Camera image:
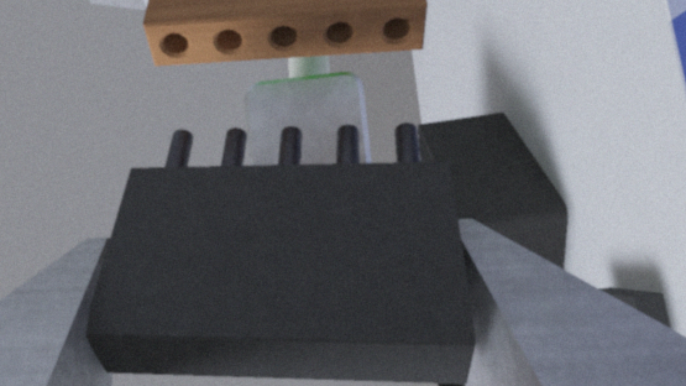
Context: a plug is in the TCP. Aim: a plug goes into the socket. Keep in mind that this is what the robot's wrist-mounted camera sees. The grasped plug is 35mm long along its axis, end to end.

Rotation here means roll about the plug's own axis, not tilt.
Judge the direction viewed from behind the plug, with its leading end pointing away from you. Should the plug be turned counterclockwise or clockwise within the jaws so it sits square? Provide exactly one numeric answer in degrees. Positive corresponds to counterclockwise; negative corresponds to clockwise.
-4
